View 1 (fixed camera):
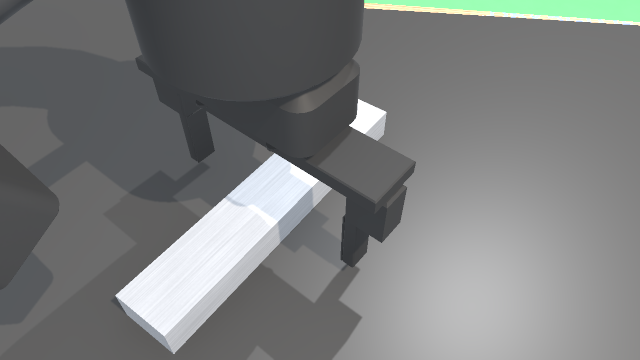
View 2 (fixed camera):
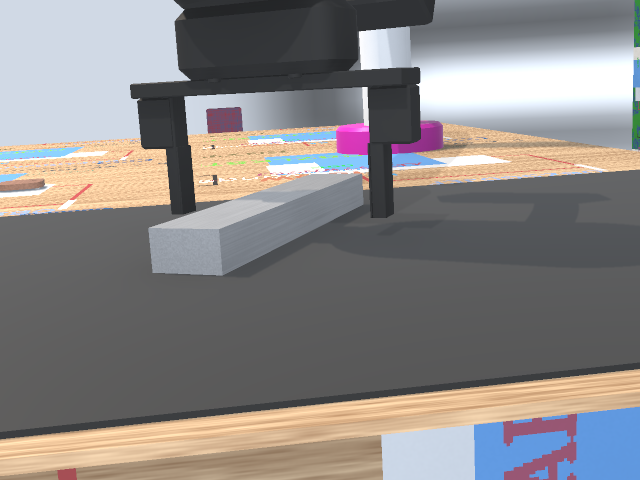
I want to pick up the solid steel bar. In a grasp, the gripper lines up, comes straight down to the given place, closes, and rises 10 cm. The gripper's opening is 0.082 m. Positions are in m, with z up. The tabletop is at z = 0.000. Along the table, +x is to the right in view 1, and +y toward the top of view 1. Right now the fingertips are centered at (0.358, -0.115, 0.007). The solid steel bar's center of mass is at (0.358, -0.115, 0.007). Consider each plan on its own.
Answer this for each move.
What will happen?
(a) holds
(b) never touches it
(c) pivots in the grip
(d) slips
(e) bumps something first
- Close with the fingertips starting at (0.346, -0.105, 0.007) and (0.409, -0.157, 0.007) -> a
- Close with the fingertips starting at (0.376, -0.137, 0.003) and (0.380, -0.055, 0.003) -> c
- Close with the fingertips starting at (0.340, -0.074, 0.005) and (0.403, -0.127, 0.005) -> a
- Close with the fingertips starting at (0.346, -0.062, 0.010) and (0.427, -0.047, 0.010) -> d
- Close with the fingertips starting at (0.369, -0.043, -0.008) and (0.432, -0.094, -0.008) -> e
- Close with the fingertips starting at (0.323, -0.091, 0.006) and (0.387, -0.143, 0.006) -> a
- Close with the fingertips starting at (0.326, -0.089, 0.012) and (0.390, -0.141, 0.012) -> a
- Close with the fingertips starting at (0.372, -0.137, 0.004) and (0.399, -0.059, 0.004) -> e
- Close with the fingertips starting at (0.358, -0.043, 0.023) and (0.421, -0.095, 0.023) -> b
